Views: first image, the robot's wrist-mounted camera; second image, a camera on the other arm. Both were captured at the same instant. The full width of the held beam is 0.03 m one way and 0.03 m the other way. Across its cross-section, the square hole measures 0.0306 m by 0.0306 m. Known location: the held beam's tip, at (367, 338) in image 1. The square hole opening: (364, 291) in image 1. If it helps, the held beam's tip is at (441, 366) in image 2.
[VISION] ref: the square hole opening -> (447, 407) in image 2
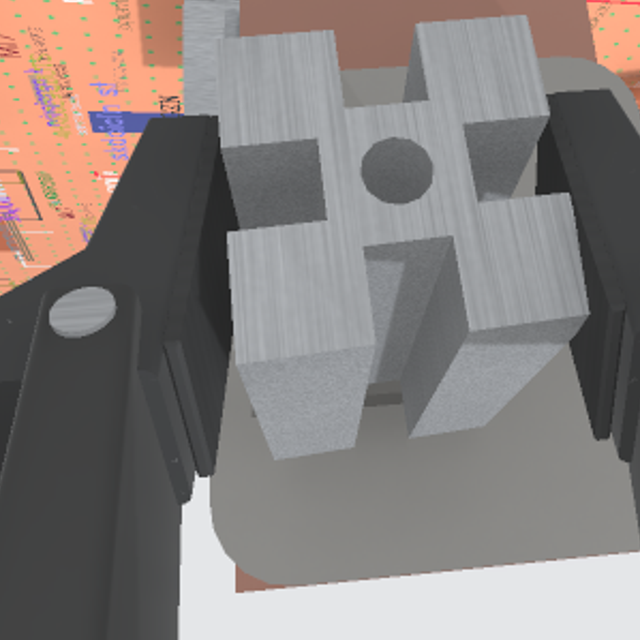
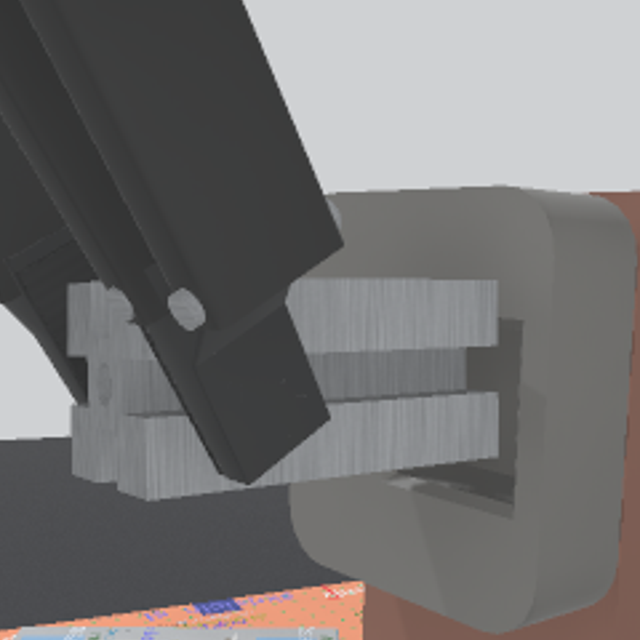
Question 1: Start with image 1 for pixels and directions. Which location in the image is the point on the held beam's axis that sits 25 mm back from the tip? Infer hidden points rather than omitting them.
(376, 291)

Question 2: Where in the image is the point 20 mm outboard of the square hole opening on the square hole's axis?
(357, 251)

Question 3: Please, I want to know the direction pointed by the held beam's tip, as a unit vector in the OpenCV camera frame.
[-0.13, 0.44, 0.89]

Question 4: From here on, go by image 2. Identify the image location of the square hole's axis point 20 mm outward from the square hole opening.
(363, 415)

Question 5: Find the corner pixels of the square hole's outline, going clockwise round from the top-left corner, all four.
(395, 318), (514, 330), (505, 506), (389, 474)

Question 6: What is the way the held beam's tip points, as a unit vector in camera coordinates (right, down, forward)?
[0.82, -0.05, 0.58]

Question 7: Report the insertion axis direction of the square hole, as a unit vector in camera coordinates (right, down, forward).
[0.76, -0.05, 0.65]

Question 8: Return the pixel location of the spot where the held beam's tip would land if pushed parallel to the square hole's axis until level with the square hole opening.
(448, 365)

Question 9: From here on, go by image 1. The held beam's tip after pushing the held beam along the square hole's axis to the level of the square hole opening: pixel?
(368, 341)

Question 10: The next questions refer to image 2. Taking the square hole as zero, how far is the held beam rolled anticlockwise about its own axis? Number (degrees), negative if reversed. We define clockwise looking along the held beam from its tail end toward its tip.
+4

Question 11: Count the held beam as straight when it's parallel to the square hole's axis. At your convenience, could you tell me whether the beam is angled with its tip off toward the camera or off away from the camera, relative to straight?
Toward

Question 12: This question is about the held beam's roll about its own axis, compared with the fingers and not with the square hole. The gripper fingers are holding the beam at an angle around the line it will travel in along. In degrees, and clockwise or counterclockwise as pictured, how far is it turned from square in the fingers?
4 degrees, counterclockwise

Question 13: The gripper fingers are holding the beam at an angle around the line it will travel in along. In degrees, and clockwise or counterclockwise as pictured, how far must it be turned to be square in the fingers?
4 degrees, clockwise

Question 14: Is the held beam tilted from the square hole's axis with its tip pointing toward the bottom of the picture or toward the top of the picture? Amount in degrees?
0°

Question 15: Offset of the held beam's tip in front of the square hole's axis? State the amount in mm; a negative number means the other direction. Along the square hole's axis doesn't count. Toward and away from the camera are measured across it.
+1.2

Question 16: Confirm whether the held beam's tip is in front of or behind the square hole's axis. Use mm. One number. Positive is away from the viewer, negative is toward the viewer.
-1.2
